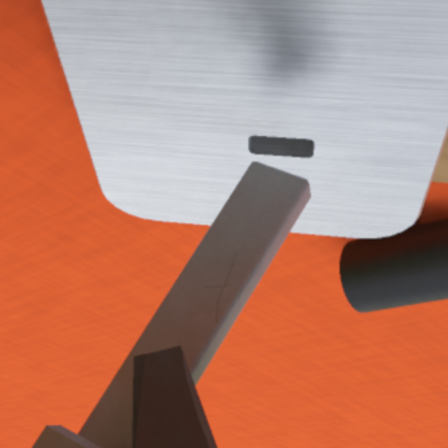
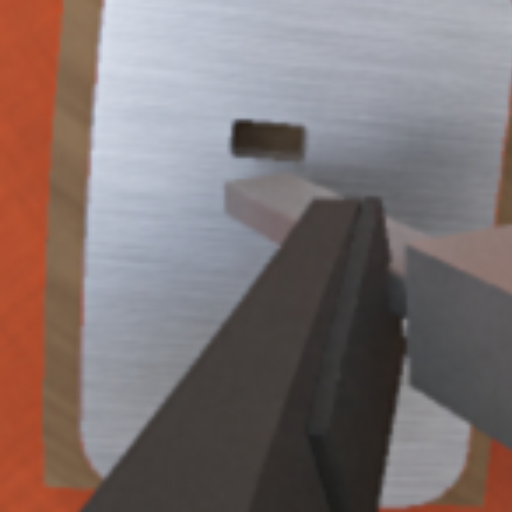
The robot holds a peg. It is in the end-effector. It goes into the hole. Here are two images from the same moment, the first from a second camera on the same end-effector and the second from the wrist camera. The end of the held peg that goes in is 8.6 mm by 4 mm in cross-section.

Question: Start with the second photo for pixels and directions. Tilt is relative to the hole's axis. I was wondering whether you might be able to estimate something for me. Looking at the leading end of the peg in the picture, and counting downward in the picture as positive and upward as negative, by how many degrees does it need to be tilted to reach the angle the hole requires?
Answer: +3°
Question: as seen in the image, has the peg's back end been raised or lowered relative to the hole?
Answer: it's been lowered.
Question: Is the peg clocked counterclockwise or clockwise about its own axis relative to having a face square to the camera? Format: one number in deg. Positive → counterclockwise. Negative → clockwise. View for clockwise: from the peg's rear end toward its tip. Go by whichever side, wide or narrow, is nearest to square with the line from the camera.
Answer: 32
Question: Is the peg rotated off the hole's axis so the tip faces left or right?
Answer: left
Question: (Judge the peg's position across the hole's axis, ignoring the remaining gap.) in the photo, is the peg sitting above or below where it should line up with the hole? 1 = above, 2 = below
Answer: 2
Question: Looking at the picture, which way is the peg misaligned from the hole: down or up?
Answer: Down
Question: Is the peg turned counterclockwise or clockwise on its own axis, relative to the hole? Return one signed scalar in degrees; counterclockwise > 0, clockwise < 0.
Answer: 8
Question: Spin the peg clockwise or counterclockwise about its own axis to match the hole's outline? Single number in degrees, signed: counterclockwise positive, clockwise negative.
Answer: -8
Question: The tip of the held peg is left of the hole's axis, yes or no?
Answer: yes
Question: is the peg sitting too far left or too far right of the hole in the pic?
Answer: too far left
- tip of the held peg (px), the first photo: (282, 177)
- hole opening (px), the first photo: (281, 146)
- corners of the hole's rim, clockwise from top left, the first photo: (248, 134), (315, 139), (313, 158), (248, 153)
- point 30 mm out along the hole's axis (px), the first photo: (253, 346)
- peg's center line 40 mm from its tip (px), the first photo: (121, 435)
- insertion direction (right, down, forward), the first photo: [0.17, -0.93, 0.32]
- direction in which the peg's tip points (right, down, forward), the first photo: [0.52, -0.82, 0.23]
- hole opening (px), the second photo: (268, 140)
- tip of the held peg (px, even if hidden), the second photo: (257, 193)
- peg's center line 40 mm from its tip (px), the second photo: (443, 288)
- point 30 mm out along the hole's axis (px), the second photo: (277, 187)
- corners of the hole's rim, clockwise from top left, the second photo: (232, 118), (308, 125), (304, 163), (228, 156)
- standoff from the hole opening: 0.008 m
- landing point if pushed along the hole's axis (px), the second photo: (256, 180)
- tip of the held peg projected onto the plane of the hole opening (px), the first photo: (289, 126)
